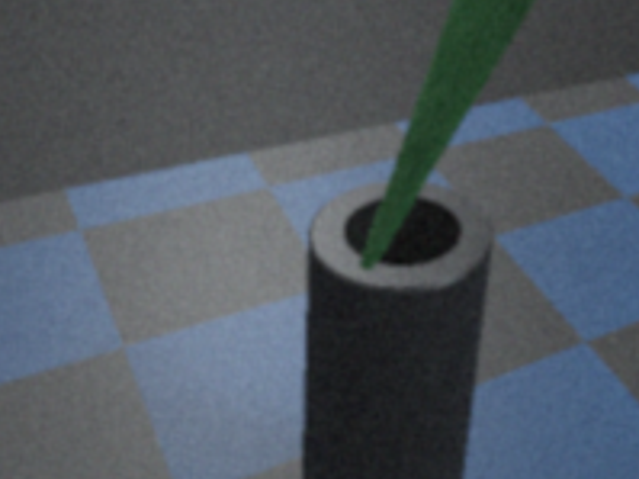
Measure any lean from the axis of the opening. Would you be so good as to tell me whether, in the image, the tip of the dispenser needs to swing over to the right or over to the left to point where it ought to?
It needs to swing 15.2° over to the right.
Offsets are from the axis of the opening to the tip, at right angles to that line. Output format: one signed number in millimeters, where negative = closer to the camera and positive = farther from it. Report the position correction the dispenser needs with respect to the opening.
11
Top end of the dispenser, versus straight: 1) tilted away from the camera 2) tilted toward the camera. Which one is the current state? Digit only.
2
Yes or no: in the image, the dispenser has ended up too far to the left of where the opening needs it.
Yes
